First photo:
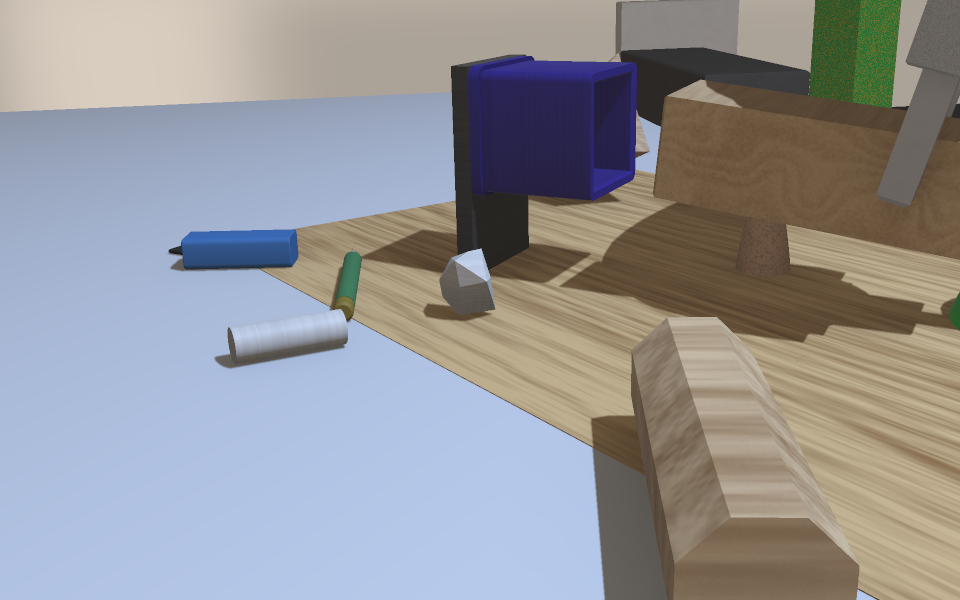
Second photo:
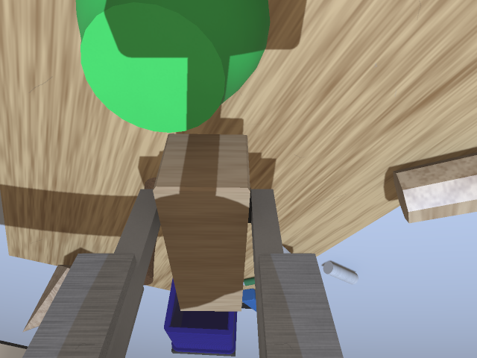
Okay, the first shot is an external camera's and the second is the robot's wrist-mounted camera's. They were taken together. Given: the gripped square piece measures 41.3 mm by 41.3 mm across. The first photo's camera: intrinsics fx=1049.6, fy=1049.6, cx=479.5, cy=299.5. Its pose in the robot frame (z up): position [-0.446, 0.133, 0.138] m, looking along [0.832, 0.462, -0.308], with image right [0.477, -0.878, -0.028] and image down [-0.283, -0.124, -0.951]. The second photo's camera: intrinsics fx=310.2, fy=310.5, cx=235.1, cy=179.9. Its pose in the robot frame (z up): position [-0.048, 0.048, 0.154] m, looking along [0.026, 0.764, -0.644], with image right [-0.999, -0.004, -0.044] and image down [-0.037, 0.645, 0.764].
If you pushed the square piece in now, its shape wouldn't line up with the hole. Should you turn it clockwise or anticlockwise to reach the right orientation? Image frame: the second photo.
Turn it clockwise.
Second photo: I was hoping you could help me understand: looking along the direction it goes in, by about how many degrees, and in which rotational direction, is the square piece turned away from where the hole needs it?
3° counterclockwise
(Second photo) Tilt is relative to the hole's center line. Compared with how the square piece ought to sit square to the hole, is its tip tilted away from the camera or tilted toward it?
Toward it
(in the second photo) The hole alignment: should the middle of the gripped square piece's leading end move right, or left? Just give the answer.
Left
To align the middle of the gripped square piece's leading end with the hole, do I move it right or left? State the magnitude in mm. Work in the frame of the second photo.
9.8 mm left
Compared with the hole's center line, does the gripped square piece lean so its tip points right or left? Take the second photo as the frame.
Left
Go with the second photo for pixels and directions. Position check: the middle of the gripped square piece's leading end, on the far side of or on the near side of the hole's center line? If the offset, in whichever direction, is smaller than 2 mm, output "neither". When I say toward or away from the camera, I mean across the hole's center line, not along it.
Near side
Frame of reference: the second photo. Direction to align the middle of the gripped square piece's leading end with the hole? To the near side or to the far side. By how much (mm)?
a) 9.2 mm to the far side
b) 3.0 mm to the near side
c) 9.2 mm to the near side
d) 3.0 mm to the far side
d
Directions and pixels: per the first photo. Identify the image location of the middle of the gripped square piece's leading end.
x=675, y=136
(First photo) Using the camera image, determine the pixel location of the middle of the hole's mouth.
x=614, y=129
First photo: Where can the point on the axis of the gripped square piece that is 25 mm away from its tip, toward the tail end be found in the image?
x=734, y=147
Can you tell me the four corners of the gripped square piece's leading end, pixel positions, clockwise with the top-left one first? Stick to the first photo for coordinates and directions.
x=664, y=97, x=696, y=82, x=684, y=171, x=652, y=193
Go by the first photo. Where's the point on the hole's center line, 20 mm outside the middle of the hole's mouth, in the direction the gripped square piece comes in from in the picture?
x=658, y=132
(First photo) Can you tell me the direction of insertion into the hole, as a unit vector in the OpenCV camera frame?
[-0.88, -0.12, 0.46]
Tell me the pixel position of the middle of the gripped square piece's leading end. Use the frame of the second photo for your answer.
x=212, y=283
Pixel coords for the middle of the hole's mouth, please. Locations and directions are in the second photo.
x=201, y=297
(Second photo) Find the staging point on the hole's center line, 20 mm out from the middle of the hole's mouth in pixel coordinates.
x=199, y=288
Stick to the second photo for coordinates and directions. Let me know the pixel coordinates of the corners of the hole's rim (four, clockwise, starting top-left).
x=179, y=270, x=230, y=272, x=227, y=328, x=169, y=325
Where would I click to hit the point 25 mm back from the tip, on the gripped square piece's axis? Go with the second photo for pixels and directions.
x=211, y=265
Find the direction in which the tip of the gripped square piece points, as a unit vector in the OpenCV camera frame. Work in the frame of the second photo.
[-0.02, 0.73, 0.69]
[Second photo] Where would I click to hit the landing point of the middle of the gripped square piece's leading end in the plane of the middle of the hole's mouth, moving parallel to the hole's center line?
x=214, y=298
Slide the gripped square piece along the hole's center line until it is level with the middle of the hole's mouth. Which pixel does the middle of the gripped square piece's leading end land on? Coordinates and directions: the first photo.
x=605, y=133
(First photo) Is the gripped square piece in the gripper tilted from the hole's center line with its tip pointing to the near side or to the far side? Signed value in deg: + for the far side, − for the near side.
0
